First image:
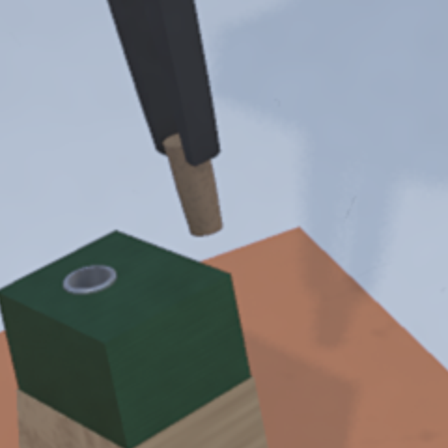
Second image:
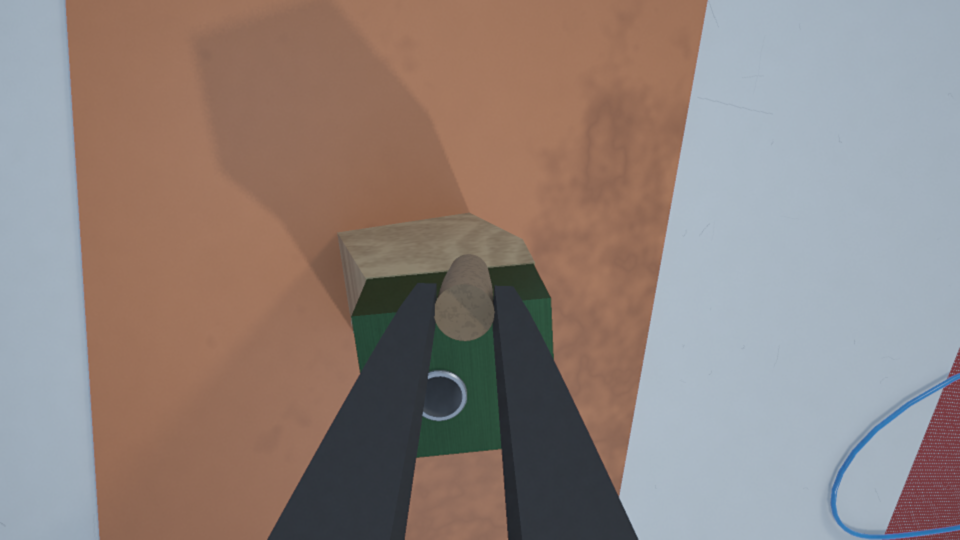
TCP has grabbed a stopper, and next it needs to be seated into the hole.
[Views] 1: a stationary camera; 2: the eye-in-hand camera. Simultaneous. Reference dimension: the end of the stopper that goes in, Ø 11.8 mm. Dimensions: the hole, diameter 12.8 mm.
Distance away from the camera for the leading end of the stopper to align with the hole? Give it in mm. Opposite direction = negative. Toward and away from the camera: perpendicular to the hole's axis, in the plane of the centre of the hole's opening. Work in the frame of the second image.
+36
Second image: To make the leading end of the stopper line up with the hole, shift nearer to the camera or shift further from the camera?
Further
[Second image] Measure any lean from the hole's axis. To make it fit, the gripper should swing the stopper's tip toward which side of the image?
Left
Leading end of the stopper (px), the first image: [206, 229]
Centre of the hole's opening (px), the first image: [89, 277]
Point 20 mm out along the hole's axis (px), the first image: [75, 213]
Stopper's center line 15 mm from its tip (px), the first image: [195, 181]
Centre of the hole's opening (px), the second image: [439, 397]
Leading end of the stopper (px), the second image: [468, 272]
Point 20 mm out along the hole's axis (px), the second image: [438, 438]
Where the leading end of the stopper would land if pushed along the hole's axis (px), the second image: [468, 270]
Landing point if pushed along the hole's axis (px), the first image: [208, 237]
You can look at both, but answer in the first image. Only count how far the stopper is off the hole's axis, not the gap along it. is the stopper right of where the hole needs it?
yes
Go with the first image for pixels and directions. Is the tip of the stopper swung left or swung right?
It's swung right.
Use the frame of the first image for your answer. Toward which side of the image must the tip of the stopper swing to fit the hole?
Left
